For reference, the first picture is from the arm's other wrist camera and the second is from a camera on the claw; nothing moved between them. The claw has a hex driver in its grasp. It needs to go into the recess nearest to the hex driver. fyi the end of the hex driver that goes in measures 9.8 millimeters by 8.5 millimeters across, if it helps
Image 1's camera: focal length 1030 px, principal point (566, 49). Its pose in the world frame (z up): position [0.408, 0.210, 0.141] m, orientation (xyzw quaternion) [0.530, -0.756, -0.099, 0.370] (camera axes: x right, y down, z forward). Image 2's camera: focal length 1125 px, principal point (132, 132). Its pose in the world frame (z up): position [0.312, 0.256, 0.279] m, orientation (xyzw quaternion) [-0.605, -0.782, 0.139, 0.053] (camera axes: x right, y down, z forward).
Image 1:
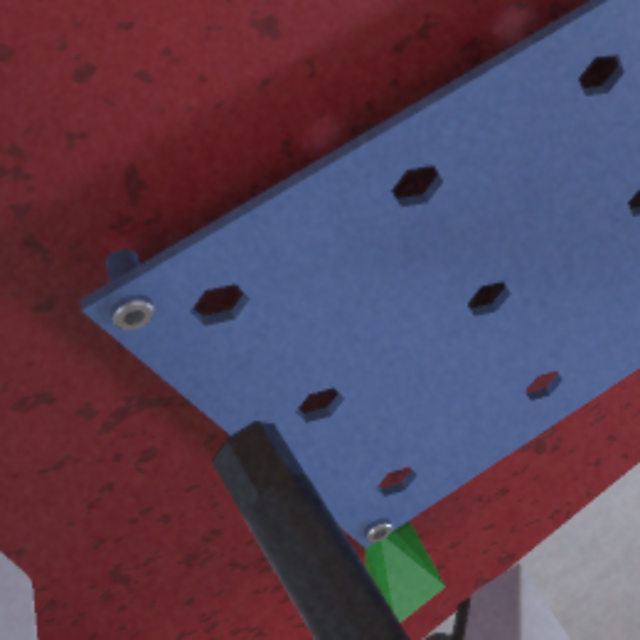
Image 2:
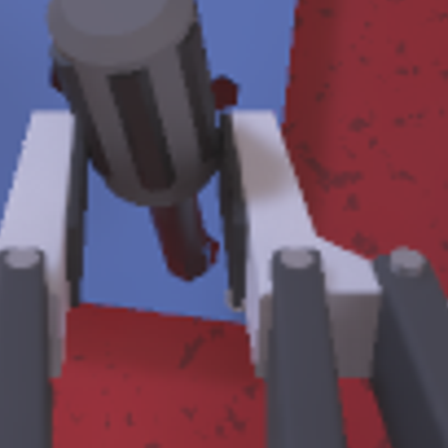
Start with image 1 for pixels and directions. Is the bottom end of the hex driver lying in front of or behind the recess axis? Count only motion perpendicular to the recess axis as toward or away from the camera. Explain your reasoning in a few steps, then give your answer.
Tip at (241, 439), recess at (220, 305)
Gap along the axis ≈ 33.4 mm
Pushed straight in, it lands at (195, 278)
Its miss has a component of 33.6 px toward the viewer
Scale that way ≈ 4.0 px/mm
Offset = 33.6 / 4.0 = 8.4 mm
Answer: In front
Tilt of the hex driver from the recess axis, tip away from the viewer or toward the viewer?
Toward
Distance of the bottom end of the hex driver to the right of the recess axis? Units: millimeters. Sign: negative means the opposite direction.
-2.6
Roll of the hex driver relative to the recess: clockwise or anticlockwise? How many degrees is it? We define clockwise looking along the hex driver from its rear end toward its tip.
Anticlockwise, 8 degrees
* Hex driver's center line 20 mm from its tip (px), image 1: (313, 558)
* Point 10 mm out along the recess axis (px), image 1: (233, 348)
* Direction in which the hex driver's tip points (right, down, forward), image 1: [-0.63, -0.65, 0.43]
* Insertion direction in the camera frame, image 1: [-0.46, -0.54, 0.71]
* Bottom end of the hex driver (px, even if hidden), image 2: (189, 263)
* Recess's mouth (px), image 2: (200, 250)
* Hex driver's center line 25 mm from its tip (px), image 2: (172, 200)
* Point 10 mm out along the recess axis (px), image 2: (199, 242)
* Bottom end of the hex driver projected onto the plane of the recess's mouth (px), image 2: (194, 287)
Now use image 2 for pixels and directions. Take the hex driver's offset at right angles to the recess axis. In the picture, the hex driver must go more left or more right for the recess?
More right
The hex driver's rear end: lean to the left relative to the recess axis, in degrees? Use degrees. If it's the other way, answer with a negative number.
5
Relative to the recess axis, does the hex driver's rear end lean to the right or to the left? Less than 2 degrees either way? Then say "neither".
Left
